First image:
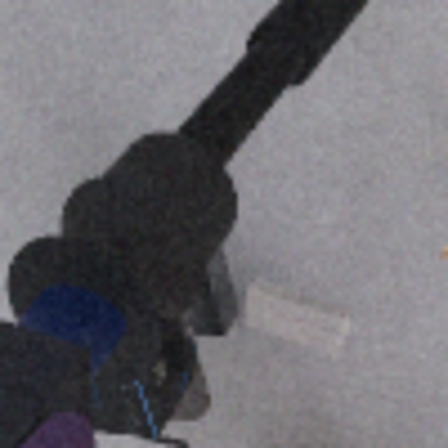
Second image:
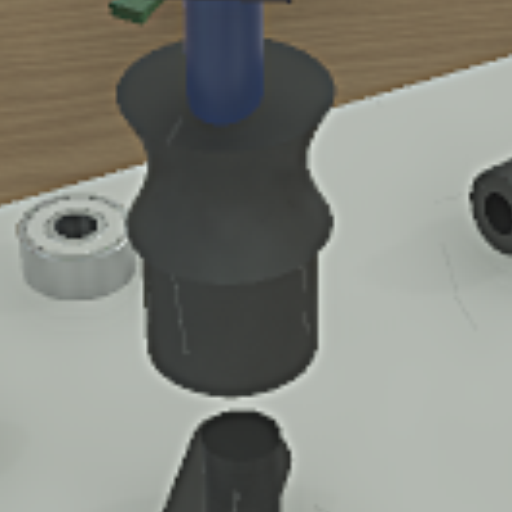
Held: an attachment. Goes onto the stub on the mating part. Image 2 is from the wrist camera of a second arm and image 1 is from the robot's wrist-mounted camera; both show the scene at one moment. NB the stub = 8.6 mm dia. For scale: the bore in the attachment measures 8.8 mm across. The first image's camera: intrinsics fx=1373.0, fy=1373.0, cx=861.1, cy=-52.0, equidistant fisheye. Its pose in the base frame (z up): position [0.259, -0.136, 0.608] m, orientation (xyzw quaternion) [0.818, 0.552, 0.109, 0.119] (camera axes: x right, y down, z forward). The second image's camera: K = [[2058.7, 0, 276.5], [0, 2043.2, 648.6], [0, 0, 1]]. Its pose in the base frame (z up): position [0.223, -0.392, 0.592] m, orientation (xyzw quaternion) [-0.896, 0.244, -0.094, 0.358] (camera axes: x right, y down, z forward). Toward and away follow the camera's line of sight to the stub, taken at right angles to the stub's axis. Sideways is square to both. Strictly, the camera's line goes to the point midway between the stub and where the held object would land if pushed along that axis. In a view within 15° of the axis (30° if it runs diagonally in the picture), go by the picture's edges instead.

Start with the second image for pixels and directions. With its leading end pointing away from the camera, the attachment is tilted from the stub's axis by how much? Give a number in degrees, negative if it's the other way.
0.0

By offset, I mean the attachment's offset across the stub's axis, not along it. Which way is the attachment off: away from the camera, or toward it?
away

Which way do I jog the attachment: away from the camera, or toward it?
toward

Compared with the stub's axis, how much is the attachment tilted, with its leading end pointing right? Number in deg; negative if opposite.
0.0

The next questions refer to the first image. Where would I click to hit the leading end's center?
(178, 191)

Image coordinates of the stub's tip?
(192, 158)

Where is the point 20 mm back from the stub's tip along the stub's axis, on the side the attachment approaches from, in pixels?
(135, 228)

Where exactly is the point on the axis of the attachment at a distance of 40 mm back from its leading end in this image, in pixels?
(45, 361)

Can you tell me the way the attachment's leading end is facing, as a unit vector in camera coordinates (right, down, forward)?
[-0.05, -0.31, 0.95]

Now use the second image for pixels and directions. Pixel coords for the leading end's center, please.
(232, 345)

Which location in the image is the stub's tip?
(241, 435)

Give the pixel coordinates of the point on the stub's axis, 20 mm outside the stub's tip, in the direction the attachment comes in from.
(237, 282)

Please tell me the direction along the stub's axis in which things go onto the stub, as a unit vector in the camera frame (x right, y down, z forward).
[0.01, 0.69, 0.73]

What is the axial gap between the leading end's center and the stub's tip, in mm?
10.4 mm

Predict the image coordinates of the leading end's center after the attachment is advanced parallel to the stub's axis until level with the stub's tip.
(234, 421)

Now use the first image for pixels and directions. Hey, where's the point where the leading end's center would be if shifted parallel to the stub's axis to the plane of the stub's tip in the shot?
(206, 156)

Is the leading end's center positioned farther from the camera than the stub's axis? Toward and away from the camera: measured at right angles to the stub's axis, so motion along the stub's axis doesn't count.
No

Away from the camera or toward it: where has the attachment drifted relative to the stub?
Toward it
